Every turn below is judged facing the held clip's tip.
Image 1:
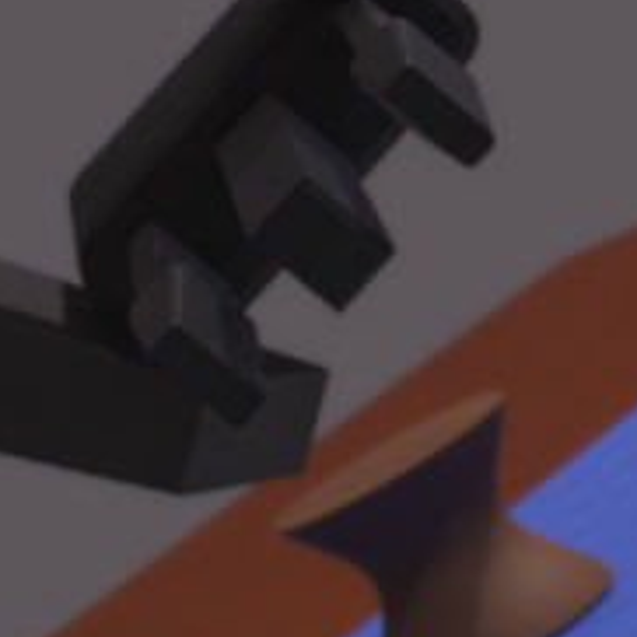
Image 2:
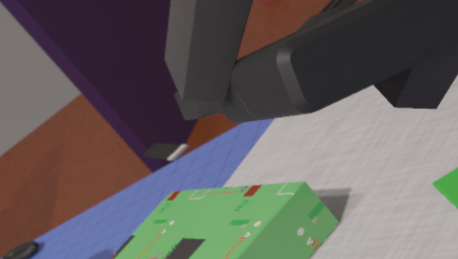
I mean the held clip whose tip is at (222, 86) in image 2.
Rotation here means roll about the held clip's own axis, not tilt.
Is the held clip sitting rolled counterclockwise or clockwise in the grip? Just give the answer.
clockwise
